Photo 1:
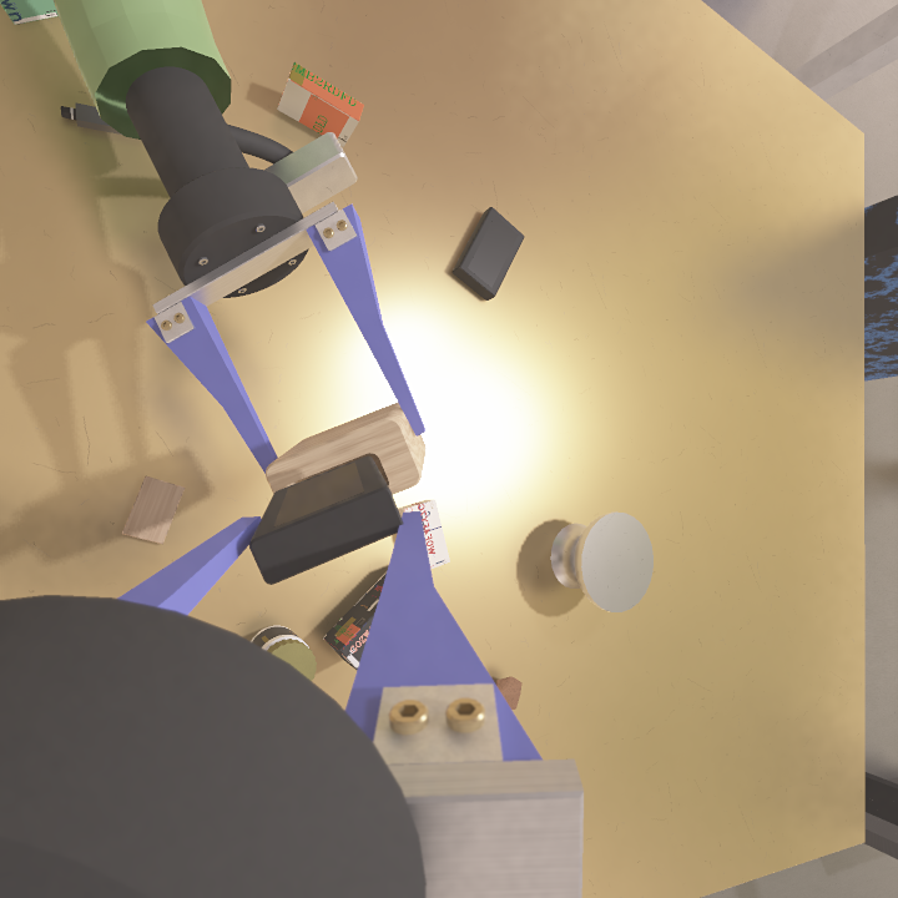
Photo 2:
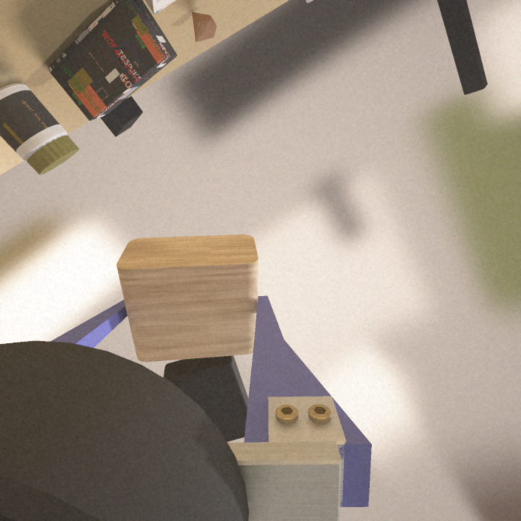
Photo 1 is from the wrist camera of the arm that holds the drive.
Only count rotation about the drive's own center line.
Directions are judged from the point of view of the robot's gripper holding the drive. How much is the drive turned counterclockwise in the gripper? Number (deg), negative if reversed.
18
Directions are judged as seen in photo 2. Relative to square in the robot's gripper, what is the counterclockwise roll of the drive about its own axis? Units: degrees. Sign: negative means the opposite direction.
-18
